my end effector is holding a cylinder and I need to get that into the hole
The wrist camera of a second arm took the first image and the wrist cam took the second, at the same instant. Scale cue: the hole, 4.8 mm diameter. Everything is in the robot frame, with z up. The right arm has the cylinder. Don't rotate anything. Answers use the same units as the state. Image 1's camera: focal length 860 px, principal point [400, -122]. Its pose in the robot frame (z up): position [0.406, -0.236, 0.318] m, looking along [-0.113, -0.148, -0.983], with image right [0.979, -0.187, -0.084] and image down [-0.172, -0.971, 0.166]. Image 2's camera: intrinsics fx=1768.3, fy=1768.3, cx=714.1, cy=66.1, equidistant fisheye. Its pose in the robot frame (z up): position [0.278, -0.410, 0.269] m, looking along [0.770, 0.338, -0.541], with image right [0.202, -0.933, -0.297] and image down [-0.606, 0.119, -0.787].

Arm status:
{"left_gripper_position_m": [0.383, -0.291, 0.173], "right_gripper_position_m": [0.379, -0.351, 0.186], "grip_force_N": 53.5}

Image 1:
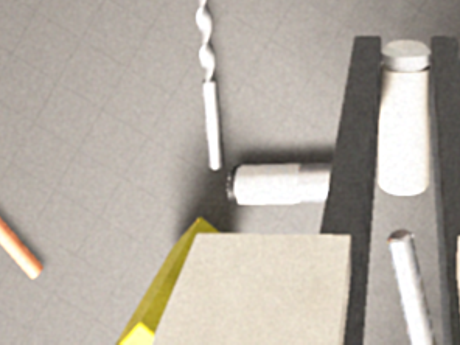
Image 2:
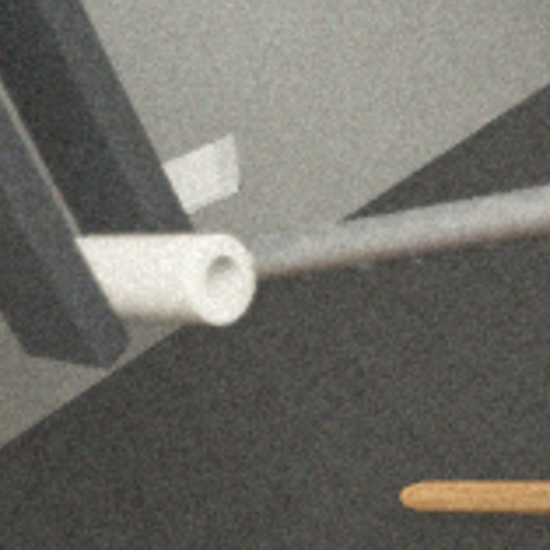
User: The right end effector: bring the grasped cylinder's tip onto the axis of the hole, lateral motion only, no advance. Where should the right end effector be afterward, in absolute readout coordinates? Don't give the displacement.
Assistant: [0.379, -0.351, 0.183]
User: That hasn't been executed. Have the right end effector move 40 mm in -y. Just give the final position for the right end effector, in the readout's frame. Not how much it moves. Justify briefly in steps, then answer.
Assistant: Now at [0.379, -0.351, 0.186]
Move by [0.000, -0.040, 0.000]
x: 0.379 + 0.000 = 0.379
y: -0.351 - 0.040 = -0.391
z: 0.186 + 0.000 = 0.186
So: [0.379, -0.391, 0.186]
